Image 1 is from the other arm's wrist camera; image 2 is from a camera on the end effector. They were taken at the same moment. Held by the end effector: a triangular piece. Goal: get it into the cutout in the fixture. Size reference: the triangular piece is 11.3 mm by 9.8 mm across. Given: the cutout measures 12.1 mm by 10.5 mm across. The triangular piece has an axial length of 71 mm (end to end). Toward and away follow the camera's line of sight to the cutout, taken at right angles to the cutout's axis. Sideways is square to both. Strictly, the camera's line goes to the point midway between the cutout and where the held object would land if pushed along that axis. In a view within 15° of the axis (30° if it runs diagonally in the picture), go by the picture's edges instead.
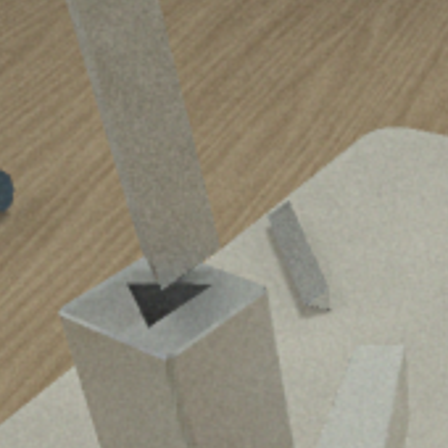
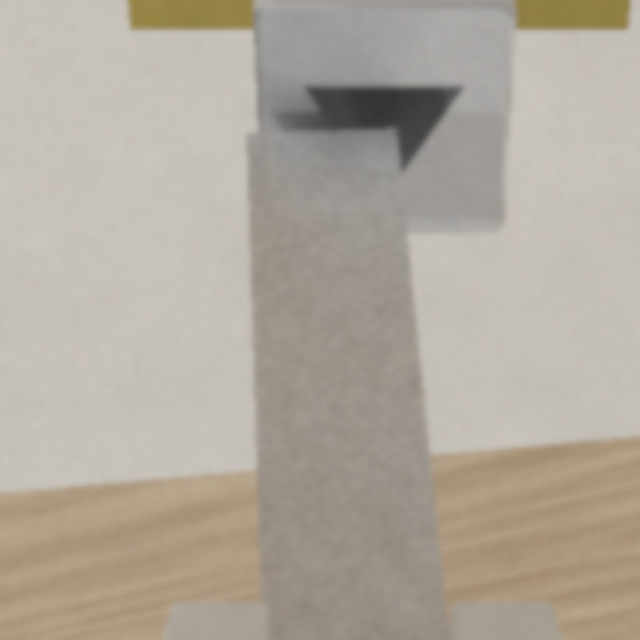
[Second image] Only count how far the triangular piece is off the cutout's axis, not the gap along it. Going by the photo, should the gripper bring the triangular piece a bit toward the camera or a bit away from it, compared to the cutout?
A bit toward the camera, 2.0 mm.
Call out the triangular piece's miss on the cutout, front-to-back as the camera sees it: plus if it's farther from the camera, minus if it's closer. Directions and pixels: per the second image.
+2.0 mm
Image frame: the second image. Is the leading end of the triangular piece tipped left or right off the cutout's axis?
Left
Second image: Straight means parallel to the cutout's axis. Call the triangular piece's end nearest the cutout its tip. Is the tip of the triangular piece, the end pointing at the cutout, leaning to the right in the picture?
No
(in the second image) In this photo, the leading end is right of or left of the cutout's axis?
Left
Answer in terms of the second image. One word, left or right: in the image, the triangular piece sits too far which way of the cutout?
left
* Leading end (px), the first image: (175, 265)
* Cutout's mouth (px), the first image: (163, 298)
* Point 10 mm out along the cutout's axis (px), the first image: (147, 233)
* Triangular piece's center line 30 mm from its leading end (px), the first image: (117, 61)
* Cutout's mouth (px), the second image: (384, 125)
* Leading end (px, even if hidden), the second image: (321, 162)
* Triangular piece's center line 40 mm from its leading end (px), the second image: (346, 535)
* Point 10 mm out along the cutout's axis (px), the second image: (384, 206)
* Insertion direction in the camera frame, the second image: [0.00, -0.74, 0.67]
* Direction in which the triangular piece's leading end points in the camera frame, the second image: [-0.05, -0.74, 0.67]
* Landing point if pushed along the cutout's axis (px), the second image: (322, 146)
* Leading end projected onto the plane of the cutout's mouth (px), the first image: (178, 277)
